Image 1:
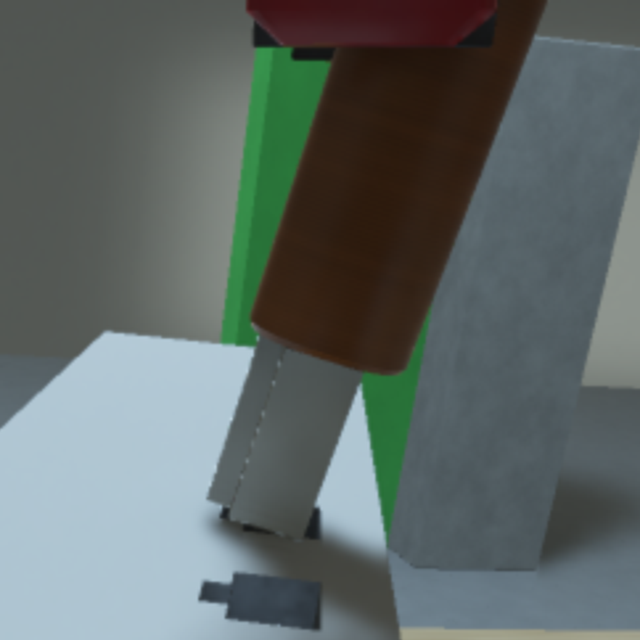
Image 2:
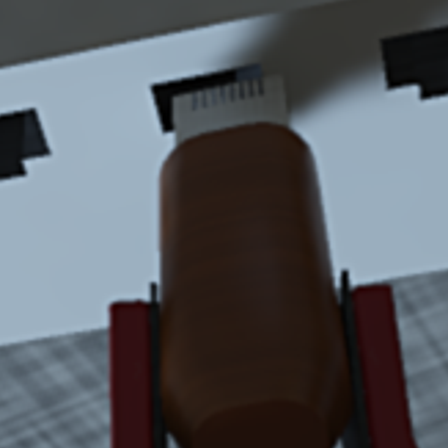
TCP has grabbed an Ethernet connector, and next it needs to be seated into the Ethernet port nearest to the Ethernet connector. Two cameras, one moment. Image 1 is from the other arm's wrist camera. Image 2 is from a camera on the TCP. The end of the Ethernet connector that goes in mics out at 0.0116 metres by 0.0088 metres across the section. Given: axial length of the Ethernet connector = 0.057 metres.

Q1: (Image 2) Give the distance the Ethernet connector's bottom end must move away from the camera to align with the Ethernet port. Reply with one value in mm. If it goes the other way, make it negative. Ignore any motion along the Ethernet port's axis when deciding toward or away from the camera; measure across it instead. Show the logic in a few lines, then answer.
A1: Image 2: tip at (232, 111), Ethernet port at (210, 99)
Image 1: tip at (266, 512), Ethernet port at (282, 518)
Let g be the gap along the axis, d the offset away from image 2's camera, and s the offset to the right in image 2
s ≈ 2.3 mm
In image 2 it looks 1.5 mm out along the axis: 0.63 g + 0.78 d - 0.01 s = 1.5
In image 1 it looks 0.3 mm out along the axis: 0.97 g + 0.03 d - 0.25 s = 0.3
Solving: g = 0.9 mm, d = 1.3 mm
Answer: -1.3
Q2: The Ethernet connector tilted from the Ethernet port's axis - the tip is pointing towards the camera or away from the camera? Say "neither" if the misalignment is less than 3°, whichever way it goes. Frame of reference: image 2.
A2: Away
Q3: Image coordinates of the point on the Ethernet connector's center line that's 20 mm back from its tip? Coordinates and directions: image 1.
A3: (346, 284)
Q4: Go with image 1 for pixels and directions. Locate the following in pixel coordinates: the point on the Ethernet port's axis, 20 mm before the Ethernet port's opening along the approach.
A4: (317, 285)
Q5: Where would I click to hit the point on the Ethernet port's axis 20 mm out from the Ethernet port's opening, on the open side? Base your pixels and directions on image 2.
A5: (218, 229)
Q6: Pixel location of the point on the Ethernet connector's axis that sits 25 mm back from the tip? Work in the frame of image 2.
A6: (243, 238)
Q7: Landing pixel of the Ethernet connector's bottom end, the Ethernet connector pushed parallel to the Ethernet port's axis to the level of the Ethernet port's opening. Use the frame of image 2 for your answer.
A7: (232, 106)
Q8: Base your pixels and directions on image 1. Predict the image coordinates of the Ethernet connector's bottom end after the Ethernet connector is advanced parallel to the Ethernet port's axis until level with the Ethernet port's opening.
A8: (265, 522)
